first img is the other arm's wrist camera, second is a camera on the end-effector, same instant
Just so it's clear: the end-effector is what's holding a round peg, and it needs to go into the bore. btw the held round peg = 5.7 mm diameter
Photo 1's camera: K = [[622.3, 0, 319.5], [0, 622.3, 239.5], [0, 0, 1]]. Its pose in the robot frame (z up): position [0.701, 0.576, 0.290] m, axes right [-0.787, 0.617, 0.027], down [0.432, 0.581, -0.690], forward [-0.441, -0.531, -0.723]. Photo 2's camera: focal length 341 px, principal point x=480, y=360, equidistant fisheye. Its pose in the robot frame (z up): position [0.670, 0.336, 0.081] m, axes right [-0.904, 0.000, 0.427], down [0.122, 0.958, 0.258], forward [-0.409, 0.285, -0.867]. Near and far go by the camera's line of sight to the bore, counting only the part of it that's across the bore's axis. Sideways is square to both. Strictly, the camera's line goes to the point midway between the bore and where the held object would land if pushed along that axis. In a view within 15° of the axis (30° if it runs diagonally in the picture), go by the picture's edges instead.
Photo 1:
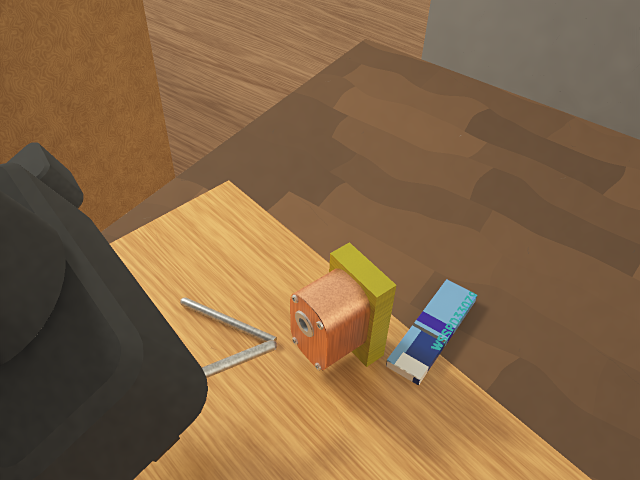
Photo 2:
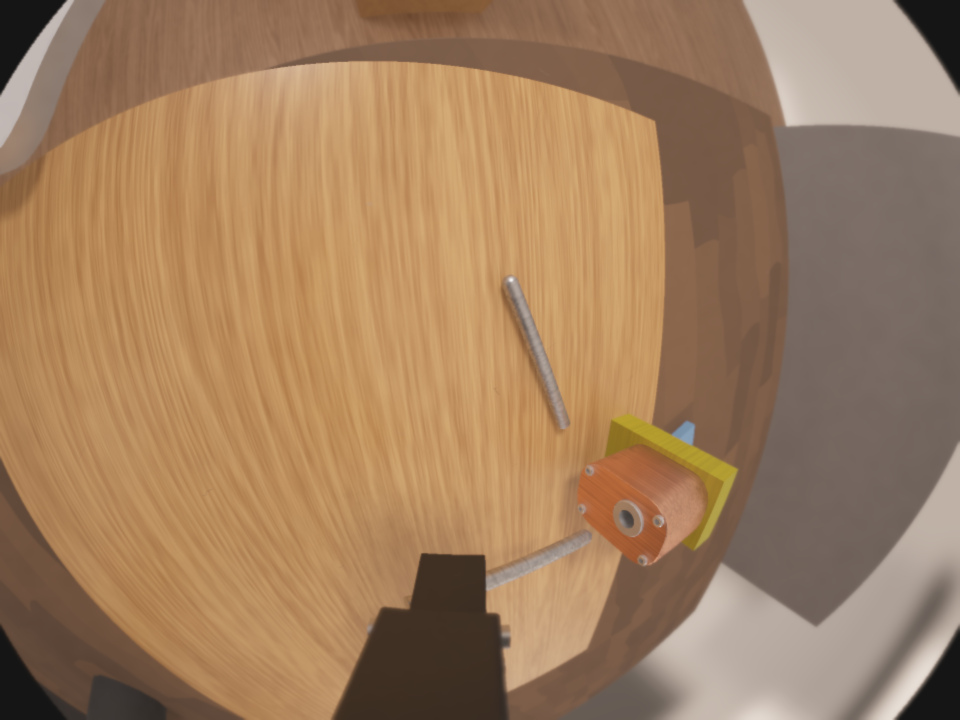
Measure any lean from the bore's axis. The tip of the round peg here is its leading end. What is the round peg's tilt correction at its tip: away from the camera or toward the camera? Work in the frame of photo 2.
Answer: The tip needs 9° toward the camera.
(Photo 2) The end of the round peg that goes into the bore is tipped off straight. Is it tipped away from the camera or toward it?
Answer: away
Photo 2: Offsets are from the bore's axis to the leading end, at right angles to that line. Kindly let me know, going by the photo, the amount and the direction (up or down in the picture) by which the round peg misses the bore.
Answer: Up, 2 mm
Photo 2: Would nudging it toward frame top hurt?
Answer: Yes
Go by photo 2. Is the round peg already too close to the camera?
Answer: No
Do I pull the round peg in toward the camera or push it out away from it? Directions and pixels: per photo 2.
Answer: Pull it in toward the camera, 1 mm.
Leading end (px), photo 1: x=276, y=343
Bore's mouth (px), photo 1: x=303, y=324
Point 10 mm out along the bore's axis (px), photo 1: x=287, y=334
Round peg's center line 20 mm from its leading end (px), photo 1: x=240, y=357
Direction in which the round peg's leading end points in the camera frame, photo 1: [0.85, -0.28, 0.44]
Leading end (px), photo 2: x=589, y=534
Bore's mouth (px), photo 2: x=626, y=519
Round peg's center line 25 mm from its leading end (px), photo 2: x=534, y=561
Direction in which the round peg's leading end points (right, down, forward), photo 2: [0.85, -0.02, 0.53]
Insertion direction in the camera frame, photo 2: [0.90, -0.12, 0.41]
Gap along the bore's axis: 17 mm
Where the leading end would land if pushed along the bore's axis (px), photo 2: x=622, y=516
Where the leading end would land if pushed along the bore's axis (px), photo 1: x=303, y=327
